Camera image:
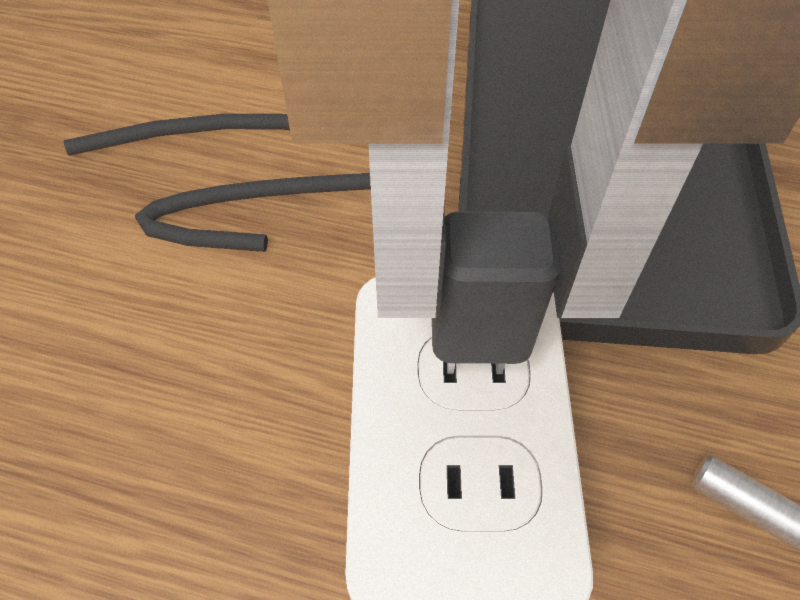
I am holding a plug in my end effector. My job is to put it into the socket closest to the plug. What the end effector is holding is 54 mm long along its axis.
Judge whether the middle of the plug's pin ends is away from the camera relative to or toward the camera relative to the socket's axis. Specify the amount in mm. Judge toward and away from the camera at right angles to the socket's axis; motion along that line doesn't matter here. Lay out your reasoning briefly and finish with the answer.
Bottom at (474, 363), socket at (473, 368)
Gap along the axis ≈ 0.3 mm
Pushed straight in, it lands at (474, 364)
Its miss has a component of 4.2 px away from the camera
Scale that way ≈ 3.37 px/mm
Offset = 4.2 / 3.37 = 1.2 mm
=> 1.2 mm away

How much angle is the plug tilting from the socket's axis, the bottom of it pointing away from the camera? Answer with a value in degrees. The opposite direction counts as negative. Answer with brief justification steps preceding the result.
If it were straight, the plug would be seen about 28° from end-on
It's seen about 28° from end-on
Its upper end leans 28 - 28 = 0°
=> 0

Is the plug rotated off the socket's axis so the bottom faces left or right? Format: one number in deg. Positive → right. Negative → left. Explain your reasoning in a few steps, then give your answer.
Bottom at (474, 363)
50 mm back along its center line: (498, 250)
If it were straight, that would be at (494, 250)
The difference has a component of 3.8 px right
At about 4.9 px/mm, that's 3.8 / 4.9 = 0.8 mm
Its upper end leans asin(0.8 / 50) = 1° that way, so its bottom points left
=> -1

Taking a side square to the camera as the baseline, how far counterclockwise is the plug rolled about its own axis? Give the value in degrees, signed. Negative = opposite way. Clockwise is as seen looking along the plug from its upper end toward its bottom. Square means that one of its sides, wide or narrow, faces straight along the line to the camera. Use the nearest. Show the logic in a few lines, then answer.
Across its bottom, its midline runs from (447, 363) to (501, 363)
Square to the camera, that would run from (447, 357) to (500, 369)
So it's rolled about 14° counterclockwise
=> 14
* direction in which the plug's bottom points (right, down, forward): [-0.02, 0.53, 0.85]
